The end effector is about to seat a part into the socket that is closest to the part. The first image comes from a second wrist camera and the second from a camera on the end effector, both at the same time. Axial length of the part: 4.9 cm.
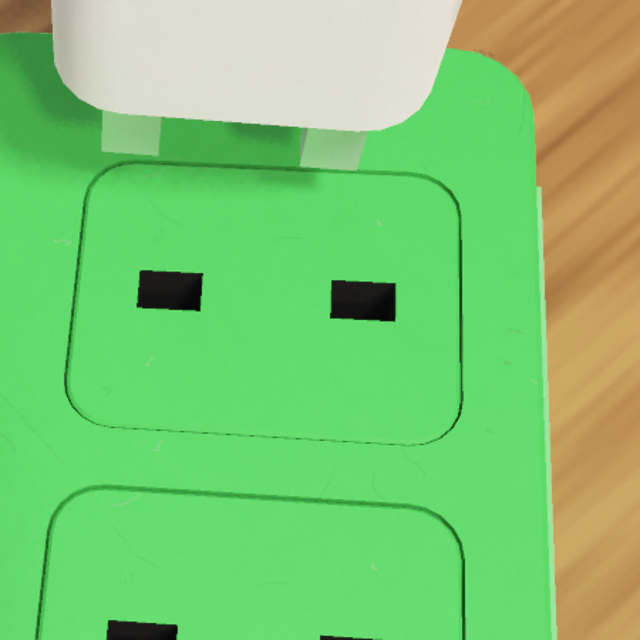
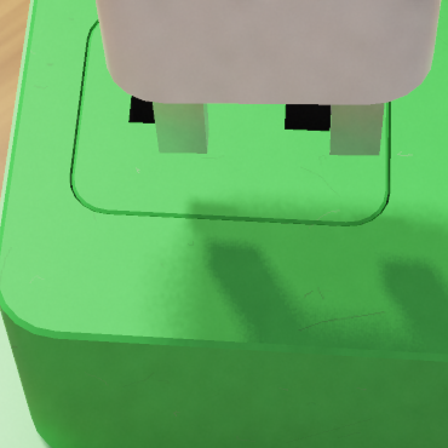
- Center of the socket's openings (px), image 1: (266, 295)
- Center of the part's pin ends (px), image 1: (229, 148)
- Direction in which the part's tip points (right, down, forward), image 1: [0.01, 0.38, 0.92]
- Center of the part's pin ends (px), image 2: (268, 144)
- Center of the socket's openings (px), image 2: (232, 112)
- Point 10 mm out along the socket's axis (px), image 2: (234, 69)
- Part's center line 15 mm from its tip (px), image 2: (267, 68)
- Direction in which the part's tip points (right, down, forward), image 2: [0.11, 0.49, 0.86]
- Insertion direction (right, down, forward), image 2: [0.06, 0.44, 0.90]
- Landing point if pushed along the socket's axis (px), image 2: (265, 189)
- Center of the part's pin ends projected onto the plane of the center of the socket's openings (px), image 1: (227, 201)

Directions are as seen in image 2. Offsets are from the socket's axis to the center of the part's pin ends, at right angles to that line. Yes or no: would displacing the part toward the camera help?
No

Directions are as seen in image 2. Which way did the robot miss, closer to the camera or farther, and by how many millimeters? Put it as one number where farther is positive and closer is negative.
-12 mm

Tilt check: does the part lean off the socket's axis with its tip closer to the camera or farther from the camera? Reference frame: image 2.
Closer

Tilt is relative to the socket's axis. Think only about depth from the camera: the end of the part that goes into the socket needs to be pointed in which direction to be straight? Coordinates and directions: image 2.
Away from the camera

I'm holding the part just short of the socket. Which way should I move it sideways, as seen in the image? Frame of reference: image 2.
Left.

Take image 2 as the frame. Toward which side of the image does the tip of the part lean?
Right

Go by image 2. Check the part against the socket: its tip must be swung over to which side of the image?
Left
